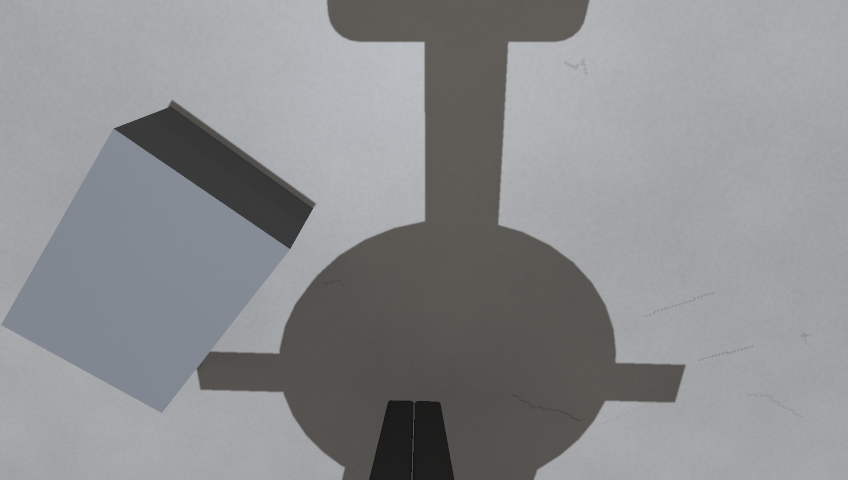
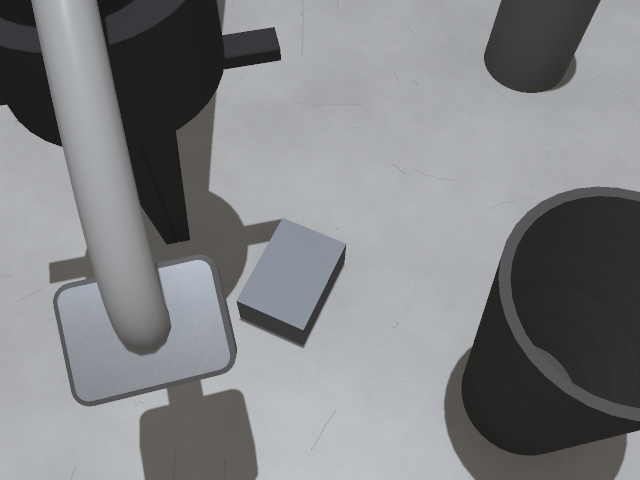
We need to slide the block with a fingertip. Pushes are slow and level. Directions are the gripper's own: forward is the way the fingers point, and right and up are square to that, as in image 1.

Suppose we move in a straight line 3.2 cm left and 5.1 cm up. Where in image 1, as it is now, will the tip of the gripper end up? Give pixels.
(238, 198)

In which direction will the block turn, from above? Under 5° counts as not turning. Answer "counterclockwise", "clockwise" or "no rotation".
counterclockwise

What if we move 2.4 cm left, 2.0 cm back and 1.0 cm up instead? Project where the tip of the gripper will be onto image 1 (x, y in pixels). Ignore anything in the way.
(274, 457)

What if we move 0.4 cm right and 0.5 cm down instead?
(430, 439)
